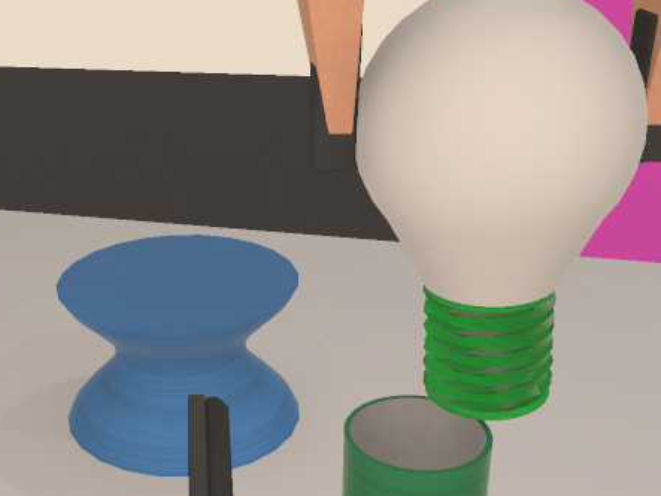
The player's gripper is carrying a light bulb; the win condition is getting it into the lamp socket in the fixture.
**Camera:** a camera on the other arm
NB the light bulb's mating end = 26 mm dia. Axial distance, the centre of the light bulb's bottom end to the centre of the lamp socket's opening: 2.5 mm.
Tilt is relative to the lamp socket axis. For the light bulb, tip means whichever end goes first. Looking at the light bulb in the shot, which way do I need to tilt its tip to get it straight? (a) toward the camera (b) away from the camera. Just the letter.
a
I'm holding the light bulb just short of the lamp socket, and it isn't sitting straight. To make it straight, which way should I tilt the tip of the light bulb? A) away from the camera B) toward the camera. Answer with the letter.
B
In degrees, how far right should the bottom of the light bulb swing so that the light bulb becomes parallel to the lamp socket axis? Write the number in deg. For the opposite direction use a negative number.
-3
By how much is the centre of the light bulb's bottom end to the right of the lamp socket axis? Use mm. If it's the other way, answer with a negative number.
+12.9
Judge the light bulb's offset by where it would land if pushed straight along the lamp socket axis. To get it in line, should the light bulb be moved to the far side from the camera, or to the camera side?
To the camera side, 15.3 mm.
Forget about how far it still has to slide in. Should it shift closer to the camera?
Yes
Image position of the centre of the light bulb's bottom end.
(485, 390)
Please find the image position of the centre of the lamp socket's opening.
(417, 432)
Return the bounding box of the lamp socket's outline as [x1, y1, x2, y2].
[350, 398, 486, 470]
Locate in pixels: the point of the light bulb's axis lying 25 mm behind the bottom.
(489, 282)
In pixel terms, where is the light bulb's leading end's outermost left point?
(428, 386)
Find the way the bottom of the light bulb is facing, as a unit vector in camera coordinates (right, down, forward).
[0.10, 0.90, 0.43]
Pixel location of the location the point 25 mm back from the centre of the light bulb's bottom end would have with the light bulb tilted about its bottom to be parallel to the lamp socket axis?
(496, 281)
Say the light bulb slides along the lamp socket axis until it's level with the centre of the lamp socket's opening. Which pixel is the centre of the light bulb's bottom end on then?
(484, 400)
